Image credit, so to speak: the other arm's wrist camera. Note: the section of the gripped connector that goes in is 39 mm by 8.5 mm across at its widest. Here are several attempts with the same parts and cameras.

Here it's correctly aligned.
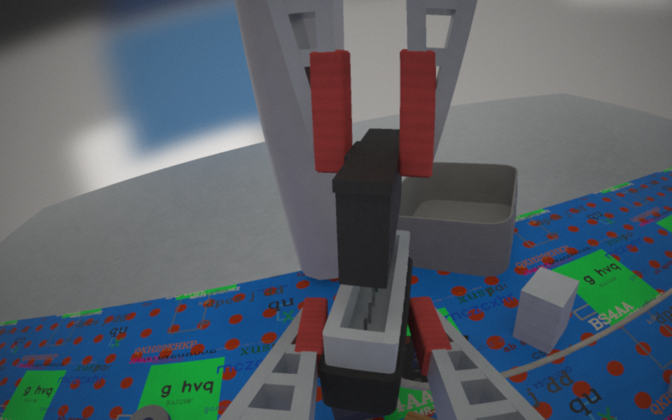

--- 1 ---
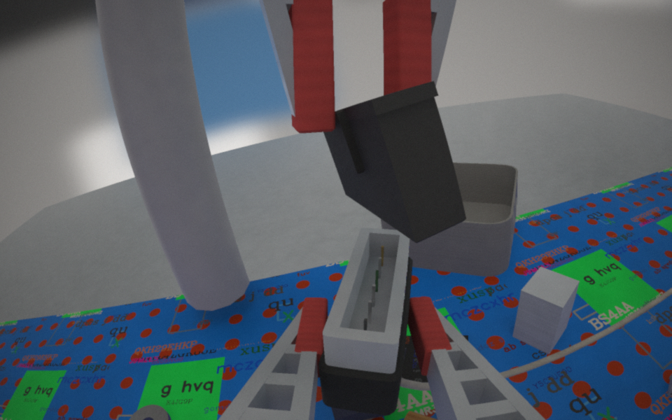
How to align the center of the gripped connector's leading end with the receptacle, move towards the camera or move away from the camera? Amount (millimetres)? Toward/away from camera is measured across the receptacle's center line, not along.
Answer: Away, 7.6 mm
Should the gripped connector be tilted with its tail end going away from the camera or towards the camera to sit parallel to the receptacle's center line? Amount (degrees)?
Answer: Towards, 5.3°
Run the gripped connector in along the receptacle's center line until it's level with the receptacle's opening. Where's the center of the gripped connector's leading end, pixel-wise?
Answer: x=387, y=292
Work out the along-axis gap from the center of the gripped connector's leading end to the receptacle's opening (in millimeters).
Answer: 21.0 mm

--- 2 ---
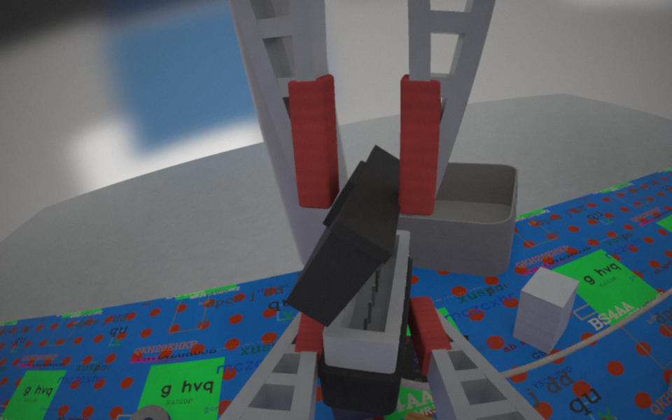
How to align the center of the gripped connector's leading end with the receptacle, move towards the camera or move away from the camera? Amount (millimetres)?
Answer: Away, 4.5 mm
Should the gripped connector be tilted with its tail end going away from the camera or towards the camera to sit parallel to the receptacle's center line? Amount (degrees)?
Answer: Away, 7.4°
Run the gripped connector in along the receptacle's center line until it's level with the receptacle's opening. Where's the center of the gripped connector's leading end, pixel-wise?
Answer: x=334, y=284
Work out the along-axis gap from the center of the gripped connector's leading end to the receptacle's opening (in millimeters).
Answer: 7.8 mm
